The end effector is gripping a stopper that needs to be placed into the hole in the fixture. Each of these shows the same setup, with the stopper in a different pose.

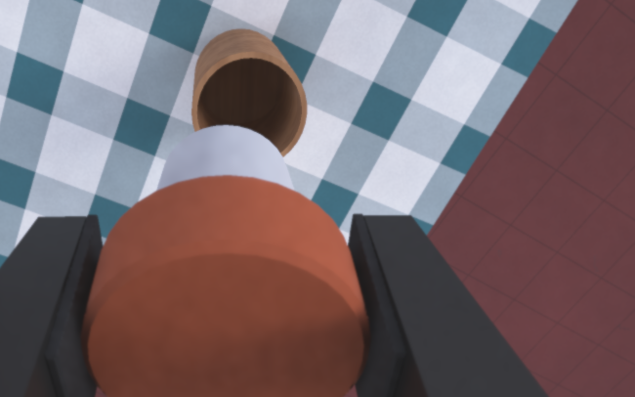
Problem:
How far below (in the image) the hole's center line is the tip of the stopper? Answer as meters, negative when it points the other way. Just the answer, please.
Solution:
0.0007
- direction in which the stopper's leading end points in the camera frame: [-0.01, -0.65, 0.76]

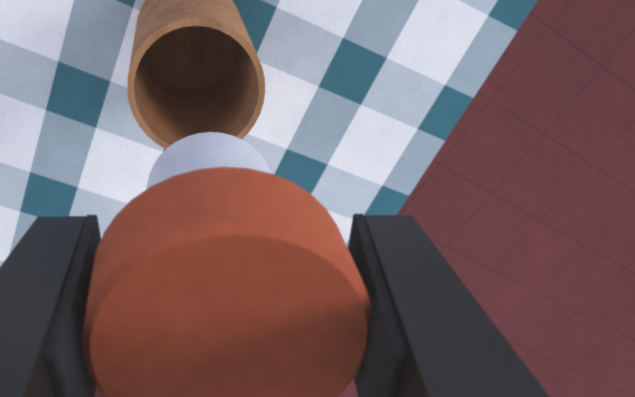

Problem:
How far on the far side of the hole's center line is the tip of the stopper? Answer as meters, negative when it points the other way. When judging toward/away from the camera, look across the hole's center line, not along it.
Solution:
0.0083
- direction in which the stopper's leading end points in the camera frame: [-0.09, -0.60, 0.80]

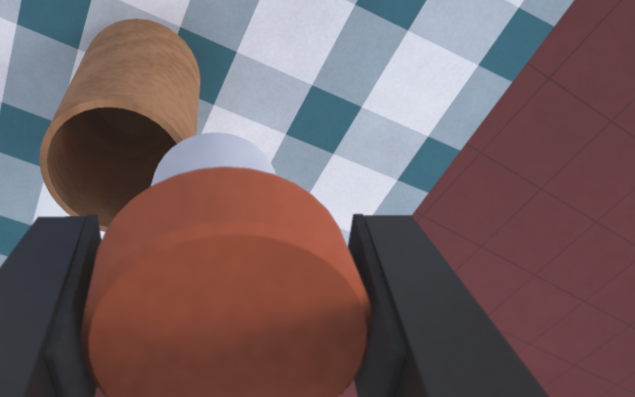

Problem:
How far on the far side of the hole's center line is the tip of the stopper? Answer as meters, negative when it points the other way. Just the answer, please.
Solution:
-0.0037
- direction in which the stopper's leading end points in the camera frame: [-0.07, -0.59, 0.80]

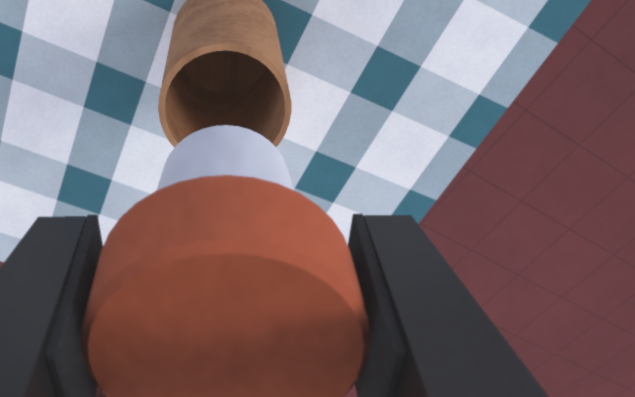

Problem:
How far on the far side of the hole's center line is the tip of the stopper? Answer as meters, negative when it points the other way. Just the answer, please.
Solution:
0.0000
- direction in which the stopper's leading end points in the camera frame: [-0.01, -0.65, 0.76]

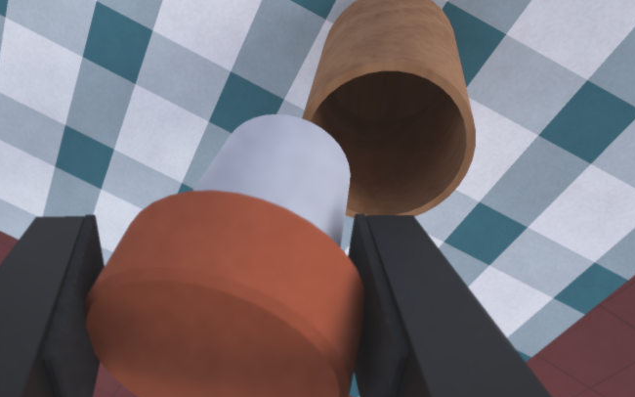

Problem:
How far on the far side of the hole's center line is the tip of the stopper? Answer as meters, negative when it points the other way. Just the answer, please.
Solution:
0.0054
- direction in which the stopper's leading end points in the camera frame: [0.29, -0.73, 0.62]

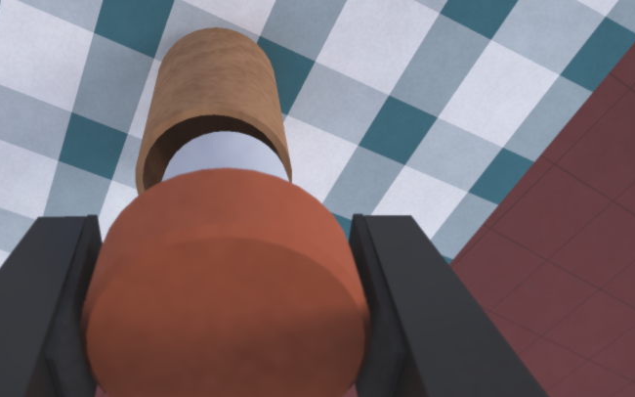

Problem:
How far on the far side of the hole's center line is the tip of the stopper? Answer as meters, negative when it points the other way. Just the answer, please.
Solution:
0.0000
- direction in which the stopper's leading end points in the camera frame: [-0.01, -0.60, 0.80]
